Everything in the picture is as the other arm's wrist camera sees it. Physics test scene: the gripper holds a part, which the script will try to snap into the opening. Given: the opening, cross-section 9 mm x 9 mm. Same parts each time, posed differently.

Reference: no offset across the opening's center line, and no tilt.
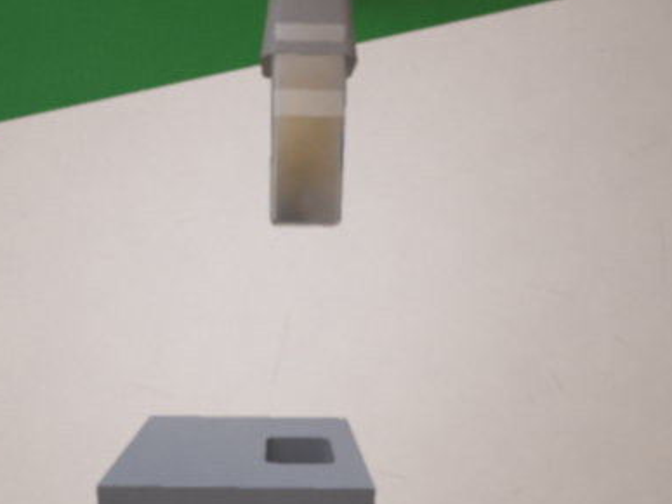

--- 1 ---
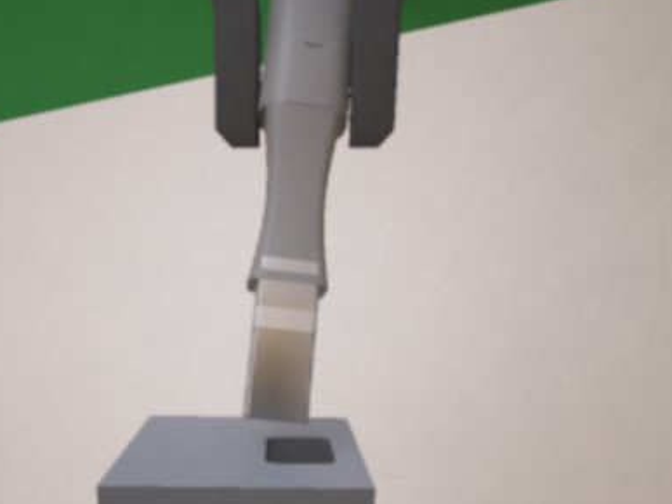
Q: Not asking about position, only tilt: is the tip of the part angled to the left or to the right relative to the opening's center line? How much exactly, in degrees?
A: 4° left
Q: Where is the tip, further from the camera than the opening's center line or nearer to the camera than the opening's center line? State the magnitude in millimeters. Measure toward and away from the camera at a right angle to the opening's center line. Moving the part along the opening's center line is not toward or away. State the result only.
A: 0 mm
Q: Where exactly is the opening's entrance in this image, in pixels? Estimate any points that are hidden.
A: (299, 449)
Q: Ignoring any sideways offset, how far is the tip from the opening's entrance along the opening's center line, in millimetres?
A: 4 mm

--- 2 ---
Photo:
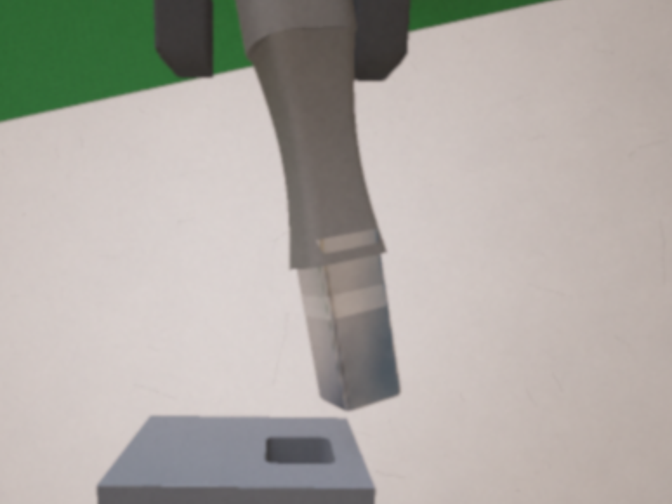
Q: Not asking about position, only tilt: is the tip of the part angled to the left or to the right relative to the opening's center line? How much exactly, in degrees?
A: 11° right
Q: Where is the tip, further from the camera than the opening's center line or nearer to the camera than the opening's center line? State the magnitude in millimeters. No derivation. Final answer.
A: 1 mm further
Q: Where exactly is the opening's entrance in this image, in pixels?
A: (299, 449)
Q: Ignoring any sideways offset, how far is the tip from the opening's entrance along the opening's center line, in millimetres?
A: 7 mm

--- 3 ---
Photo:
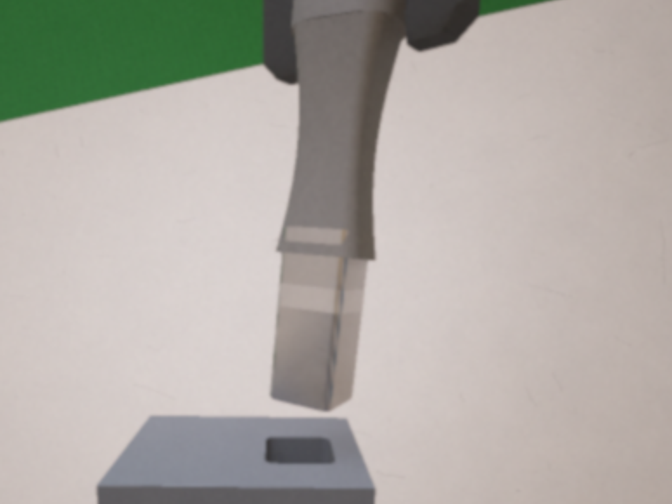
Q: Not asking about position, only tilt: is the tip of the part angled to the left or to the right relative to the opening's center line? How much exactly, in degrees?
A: 4° left
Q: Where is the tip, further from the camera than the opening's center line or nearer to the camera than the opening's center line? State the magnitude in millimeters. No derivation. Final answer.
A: 2 mm nearer
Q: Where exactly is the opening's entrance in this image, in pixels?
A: (299, 449)
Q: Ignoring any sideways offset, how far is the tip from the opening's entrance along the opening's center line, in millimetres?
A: 8 mm

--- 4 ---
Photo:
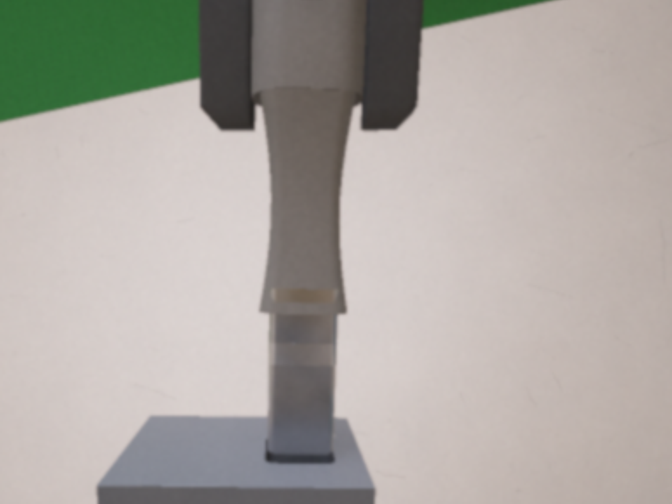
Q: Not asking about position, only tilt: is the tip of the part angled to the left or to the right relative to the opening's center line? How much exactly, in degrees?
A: 0°
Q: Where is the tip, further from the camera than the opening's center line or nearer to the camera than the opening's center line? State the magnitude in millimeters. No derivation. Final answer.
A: 0 mm
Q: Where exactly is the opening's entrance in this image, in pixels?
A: (299, 449)
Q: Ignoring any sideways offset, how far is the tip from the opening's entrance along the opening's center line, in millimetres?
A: 1 mm
